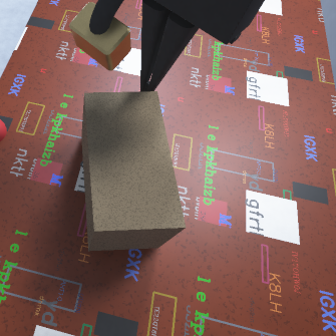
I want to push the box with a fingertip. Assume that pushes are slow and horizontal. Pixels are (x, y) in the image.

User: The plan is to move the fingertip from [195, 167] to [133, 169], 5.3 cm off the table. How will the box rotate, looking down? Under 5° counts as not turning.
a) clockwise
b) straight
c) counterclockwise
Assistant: b
